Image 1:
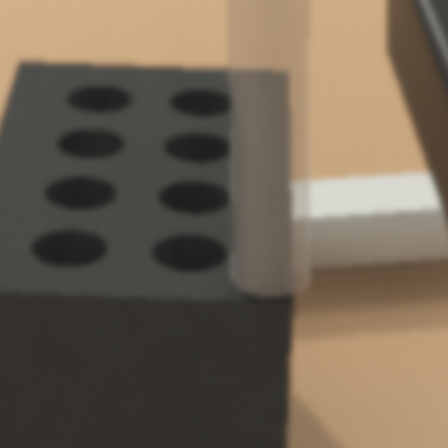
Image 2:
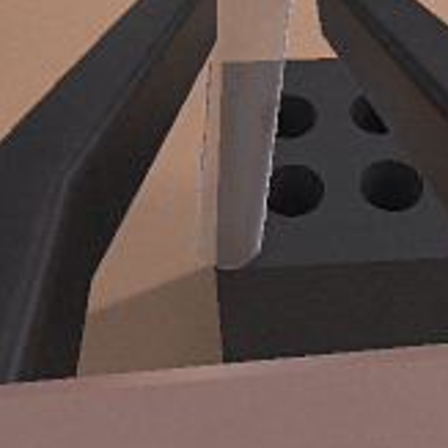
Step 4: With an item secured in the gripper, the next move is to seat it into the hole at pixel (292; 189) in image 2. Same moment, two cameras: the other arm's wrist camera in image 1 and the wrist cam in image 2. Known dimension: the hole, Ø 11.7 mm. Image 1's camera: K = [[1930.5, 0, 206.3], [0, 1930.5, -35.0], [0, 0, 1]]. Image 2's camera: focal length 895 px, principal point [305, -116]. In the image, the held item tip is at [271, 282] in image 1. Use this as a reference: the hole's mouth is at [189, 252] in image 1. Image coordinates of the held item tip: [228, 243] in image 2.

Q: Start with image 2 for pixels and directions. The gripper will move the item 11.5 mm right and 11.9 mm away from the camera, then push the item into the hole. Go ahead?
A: Not yet. Swing the item's back end 7° left and 3° towards the camera, pivoting on its leading end. Then make that move, and push it straight in.
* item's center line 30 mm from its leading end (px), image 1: [269, 82]
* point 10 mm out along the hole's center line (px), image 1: [191, 193]
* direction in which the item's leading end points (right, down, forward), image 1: [0.02, 0.97, 0.24]
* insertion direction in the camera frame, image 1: [-0.03, 0.94, 0.35]
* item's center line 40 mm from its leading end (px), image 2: [247, 55]
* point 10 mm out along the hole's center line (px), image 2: [291, 151]
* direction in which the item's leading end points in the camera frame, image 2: [-0.11, 0.88, 0.47]
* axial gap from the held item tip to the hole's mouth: 1.9 mm
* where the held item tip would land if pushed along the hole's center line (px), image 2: [228, 251]
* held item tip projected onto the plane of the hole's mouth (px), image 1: [270, 294]

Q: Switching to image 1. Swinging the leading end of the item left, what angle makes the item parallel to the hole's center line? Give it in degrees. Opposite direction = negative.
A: 3

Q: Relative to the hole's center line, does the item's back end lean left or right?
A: left
